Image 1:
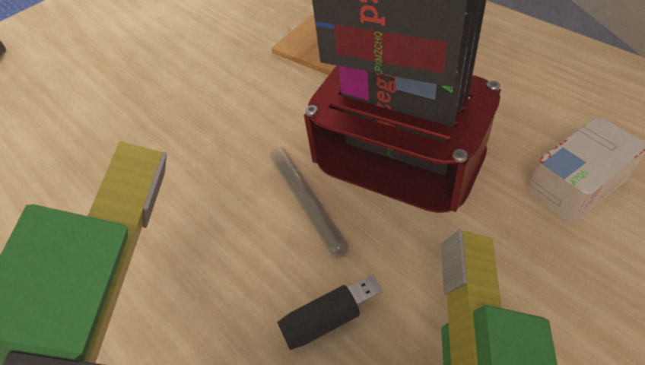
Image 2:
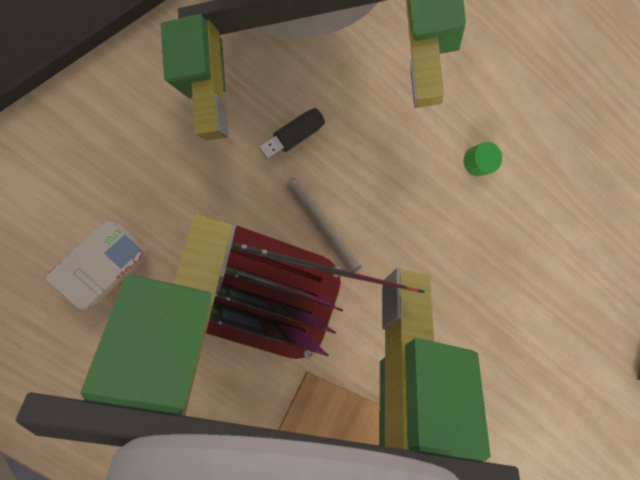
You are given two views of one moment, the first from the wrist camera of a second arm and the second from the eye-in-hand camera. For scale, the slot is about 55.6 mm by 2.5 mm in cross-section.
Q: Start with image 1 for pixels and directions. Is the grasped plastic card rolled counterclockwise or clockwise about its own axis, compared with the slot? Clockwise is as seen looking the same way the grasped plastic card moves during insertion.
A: counterclockwise
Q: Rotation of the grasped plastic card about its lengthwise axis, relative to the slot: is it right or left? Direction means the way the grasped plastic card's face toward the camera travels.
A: right
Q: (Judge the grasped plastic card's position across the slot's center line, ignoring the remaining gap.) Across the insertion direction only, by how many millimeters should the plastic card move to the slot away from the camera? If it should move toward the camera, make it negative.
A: +2.2 mm
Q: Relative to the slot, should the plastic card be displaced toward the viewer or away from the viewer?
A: Away from the viewer
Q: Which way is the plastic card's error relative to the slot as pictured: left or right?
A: Left
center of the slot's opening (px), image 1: (386, 121)
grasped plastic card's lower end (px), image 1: (384, 74)
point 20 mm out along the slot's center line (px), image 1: (386, 85)
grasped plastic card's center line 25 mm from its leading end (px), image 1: (384, 15)
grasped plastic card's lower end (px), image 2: (282, 260)
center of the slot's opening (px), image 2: (273, 263)
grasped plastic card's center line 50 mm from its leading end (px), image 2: (306, 264)
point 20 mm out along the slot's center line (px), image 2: (278, 265)
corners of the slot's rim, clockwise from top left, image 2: (222, 243), (322, 278), (321, 282), (220, 248)
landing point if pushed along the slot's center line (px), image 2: (274, 259)
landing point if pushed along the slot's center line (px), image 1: (384, 125)
